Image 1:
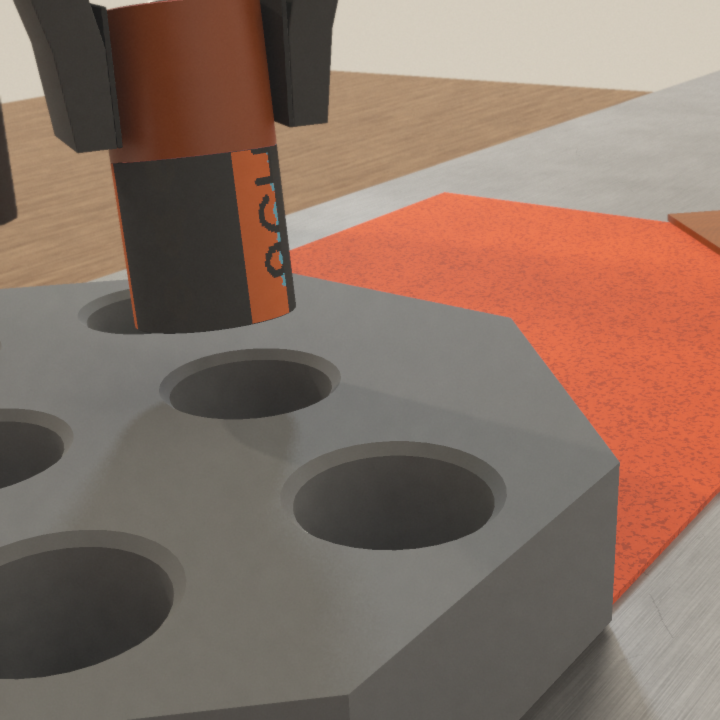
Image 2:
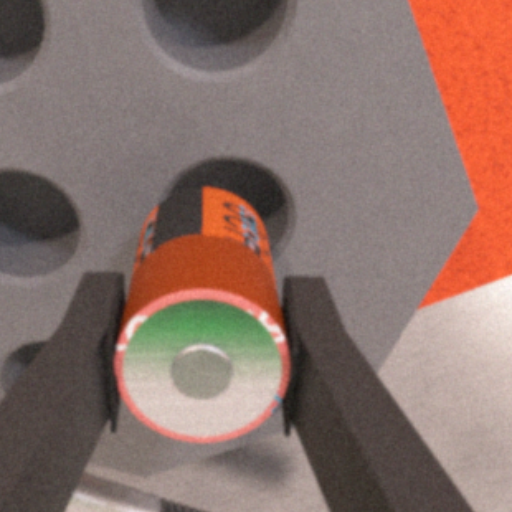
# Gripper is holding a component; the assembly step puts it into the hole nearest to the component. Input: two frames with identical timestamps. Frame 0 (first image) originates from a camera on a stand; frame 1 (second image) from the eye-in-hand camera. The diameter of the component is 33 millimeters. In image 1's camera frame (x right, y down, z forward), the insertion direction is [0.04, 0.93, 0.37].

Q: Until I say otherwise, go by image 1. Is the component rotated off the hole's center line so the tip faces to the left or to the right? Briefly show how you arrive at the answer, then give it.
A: Tip at [216, 316]
50 mm back along its center line: [182, 65]
If it were straight, that would be at [193, 66]
The difference has a component of 11.7 px to the left
At about 5.26 px/mm, that's 11.7 / 5.26 = 2.2 mm
Its back end leans asin(2.2 / 50) = 3° that way, so its tip points to the right
So: right
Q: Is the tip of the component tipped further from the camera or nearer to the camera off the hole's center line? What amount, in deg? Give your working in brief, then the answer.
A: If it were straight, the component would be seen about 71° from end-on
It's seen about 80° from end-on
Its back end leans 80 - 71 = 9° further from the camera, so its tip points nearer to the camera
So: nearer, 9°
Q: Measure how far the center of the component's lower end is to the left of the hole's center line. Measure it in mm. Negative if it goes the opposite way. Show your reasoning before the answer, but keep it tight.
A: Tip at [216, 316], hole at [250, 381]
Gap along the axis ≈ 15.5 mm
Pushed straight in, it lands at [222, 386]
Its miss has a component of 27.9 px to the left
Scale that way ≈ 4.77 px/mm
Offset = 27.9 / 4.77 = 5.8 mm
So: 5.8
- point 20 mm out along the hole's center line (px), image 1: [243, 291]
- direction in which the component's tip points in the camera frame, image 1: [0.10, 0.97, 0.22]
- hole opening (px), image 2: [226, 220]
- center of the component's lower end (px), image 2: [203, 248]
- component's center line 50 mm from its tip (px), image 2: [202, 342]
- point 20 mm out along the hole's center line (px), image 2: [227, 259]
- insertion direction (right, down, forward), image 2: [0.03, -0.55, 0.83]
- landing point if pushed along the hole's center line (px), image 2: [204, 218]
